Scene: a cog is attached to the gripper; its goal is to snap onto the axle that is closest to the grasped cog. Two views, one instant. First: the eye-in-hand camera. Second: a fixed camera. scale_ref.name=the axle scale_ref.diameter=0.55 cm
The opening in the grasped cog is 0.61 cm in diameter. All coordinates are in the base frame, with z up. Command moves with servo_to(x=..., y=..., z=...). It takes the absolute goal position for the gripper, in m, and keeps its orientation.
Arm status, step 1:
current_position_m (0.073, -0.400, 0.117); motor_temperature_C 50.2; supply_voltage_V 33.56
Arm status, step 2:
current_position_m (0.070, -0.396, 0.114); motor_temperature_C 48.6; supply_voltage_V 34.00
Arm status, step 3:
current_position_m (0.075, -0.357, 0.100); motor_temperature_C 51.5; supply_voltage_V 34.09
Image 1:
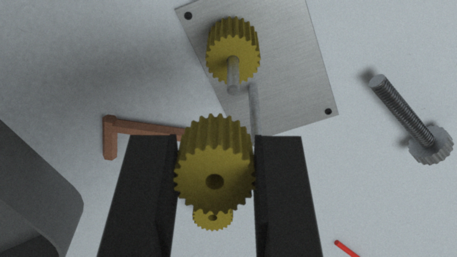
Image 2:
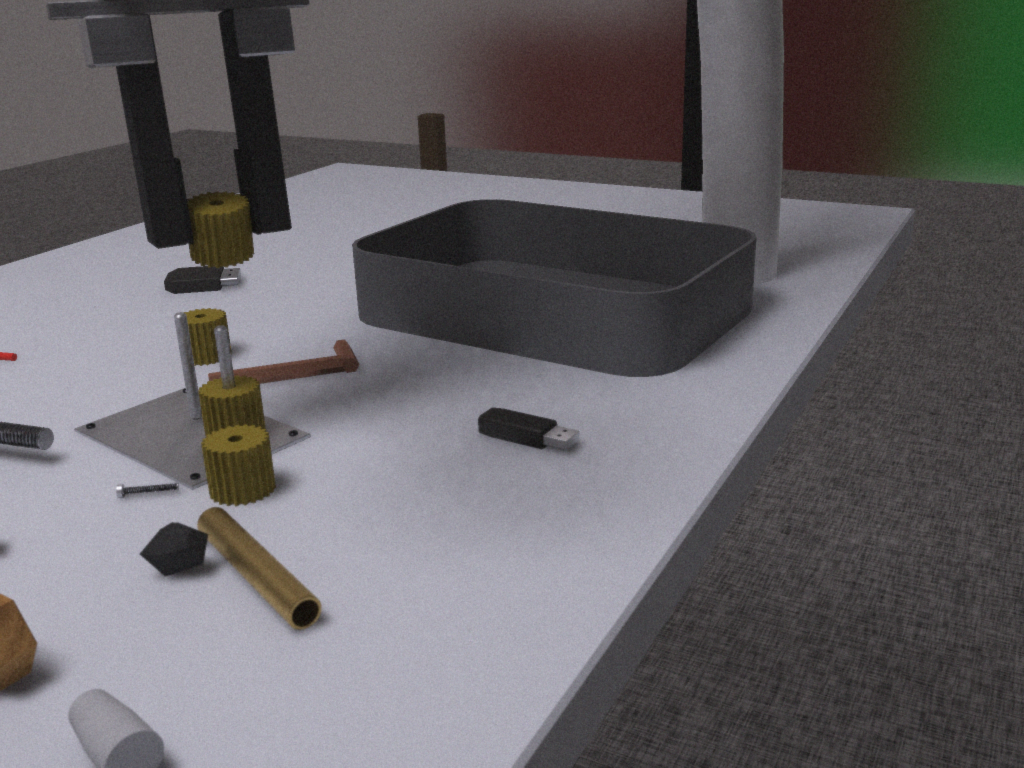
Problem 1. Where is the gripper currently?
(0.075, -0.357, 0.100)
